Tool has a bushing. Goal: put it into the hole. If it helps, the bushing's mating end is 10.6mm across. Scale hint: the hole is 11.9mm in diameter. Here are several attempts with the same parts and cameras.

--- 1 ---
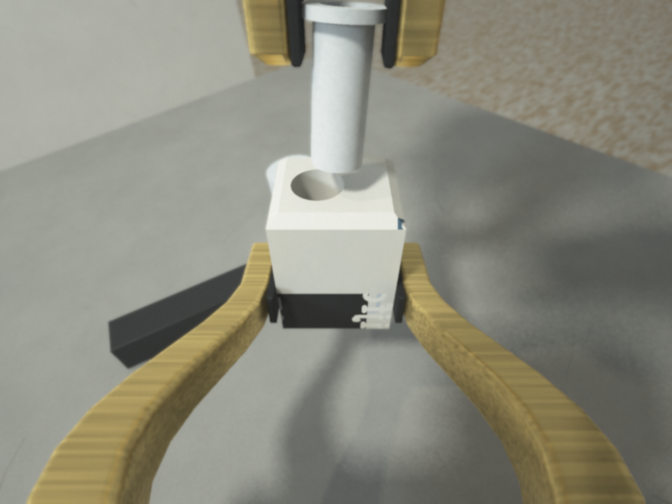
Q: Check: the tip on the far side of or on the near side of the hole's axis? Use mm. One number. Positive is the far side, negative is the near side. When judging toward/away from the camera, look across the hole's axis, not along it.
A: -2
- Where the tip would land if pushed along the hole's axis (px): (336, 188)

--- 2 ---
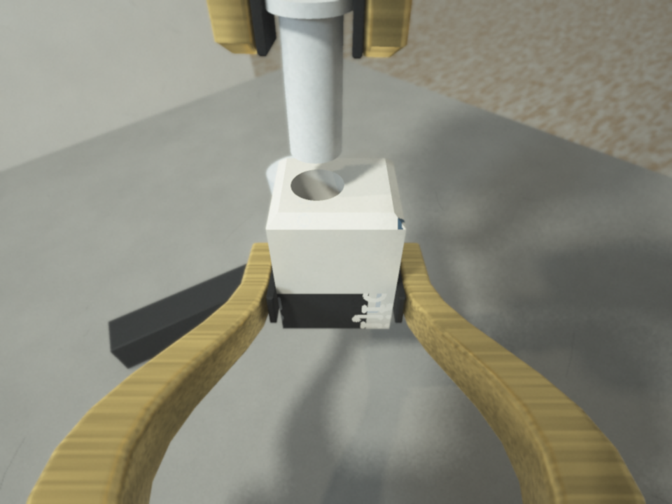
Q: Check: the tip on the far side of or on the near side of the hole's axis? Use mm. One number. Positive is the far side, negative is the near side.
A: 0
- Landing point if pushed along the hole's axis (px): (317, 184)

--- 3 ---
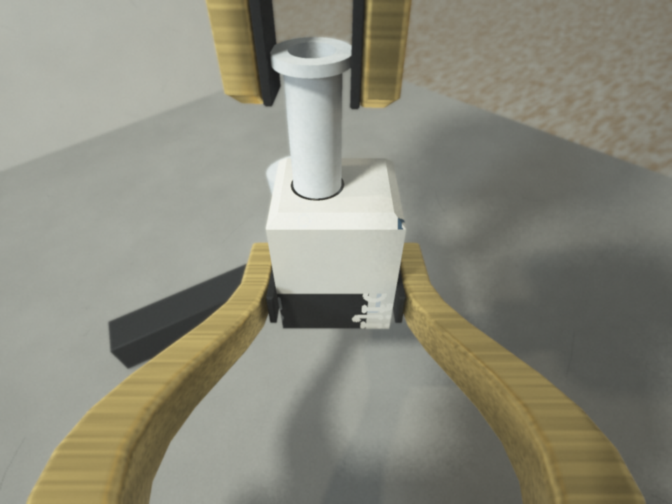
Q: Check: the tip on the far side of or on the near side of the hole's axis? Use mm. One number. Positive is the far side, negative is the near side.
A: 0
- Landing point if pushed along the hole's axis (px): (317, 184)

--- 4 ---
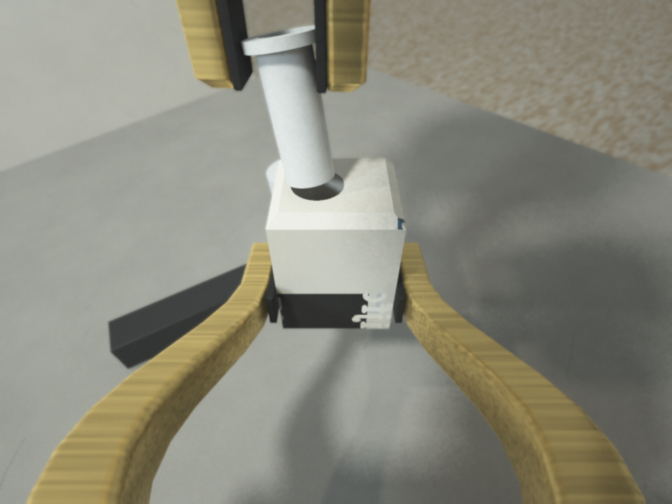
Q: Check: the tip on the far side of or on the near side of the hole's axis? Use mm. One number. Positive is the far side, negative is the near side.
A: 0
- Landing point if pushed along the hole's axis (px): (311, 185)

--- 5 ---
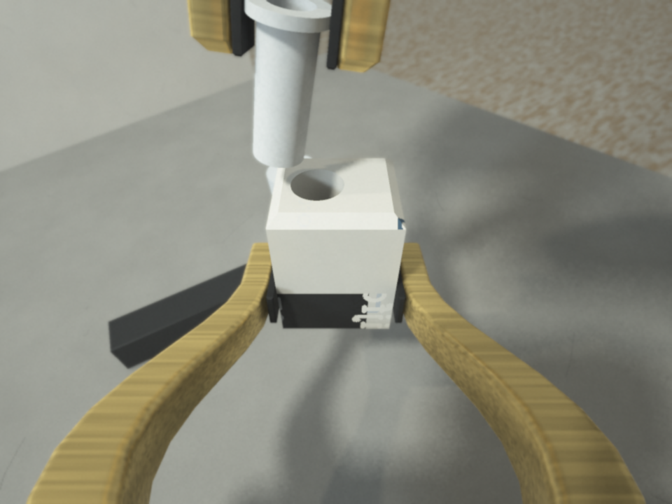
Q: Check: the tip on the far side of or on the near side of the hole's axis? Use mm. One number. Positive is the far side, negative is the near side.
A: +1
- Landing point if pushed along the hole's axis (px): (282, 183)

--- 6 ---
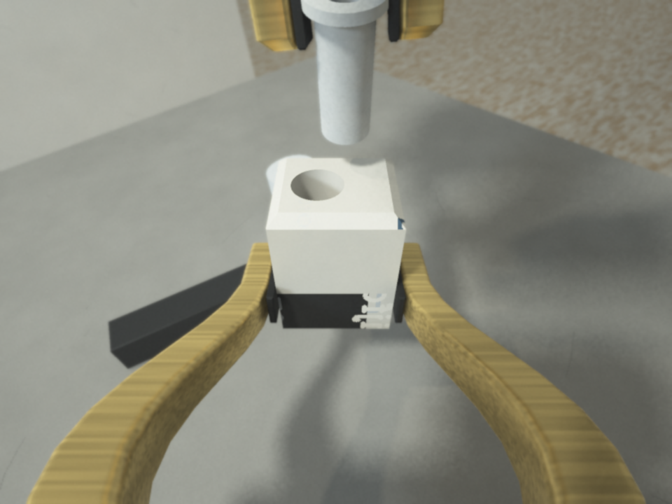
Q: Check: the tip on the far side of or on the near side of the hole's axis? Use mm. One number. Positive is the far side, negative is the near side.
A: +8
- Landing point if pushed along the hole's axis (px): (344, 164)

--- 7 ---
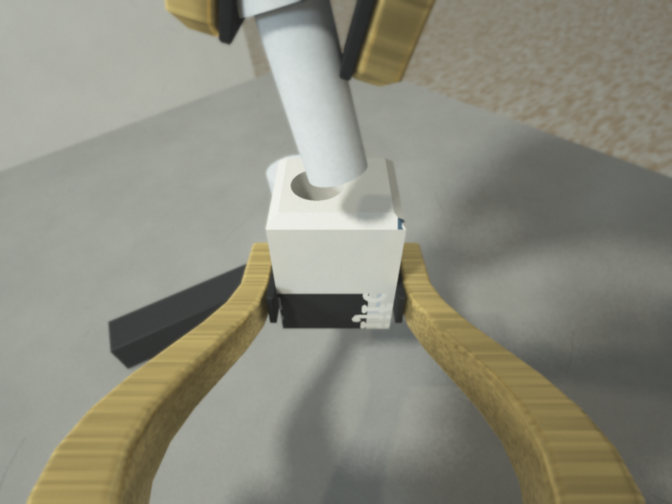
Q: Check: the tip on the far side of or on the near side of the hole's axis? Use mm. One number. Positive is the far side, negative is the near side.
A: -14
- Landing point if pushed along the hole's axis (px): (337, 226)

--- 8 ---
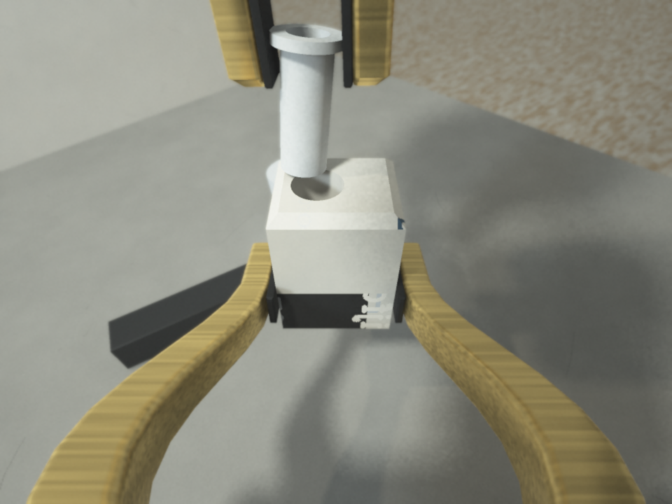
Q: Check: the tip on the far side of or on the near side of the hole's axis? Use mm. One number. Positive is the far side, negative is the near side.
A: +7
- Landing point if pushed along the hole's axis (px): (303, 168)
